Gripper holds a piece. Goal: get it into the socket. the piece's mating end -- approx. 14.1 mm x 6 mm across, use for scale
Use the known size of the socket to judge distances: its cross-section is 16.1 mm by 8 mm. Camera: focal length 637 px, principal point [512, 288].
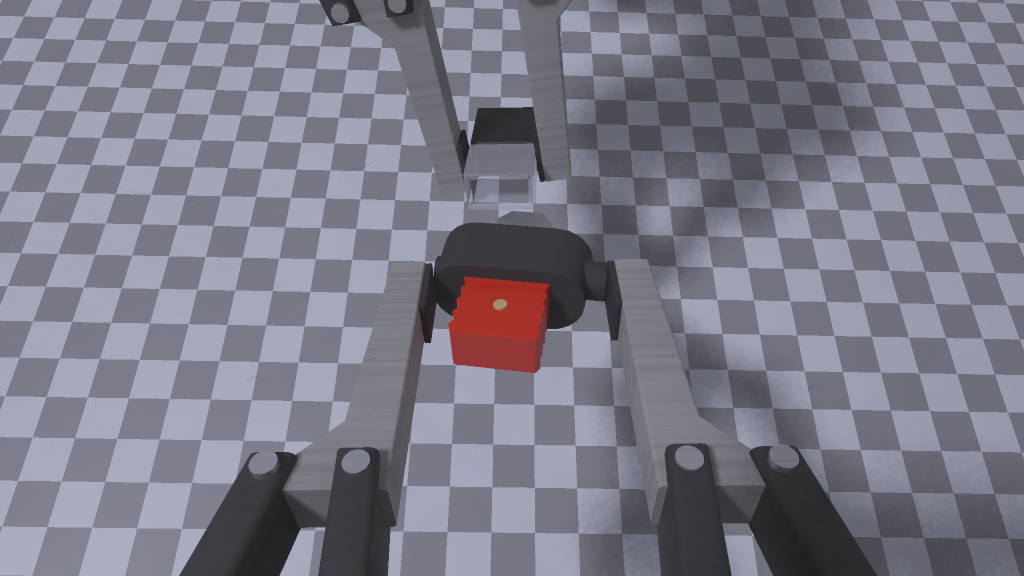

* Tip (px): [527, 217]
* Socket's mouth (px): [500, 192]
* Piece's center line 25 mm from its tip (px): [512, 276]
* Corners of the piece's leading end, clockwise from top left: [512, 210], [542, 213], [542, 224], [512, 221]
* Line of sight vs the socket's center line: 32°
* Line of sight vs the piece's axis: 36°
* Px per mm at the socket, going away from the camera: 3.0

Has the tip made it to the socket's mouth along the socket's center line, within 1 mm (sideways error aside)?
No
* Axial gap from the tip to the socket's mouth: 11 mm
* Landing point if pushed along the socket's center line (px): [529, 194]

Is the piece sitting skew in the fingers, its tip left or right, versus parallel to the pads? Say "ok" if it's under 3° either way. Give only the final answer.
Right

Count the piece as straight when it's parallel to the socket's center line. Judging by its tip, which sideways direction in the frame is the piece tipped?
Right

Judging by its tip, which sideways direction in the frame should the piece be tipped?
Left

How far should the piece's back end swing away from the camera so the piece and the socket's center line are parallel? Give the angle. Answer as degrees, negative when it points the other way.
-1

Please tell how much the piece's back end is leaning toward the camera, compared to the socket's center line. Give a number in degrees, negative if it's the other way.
-1
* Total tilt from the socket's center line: 6°
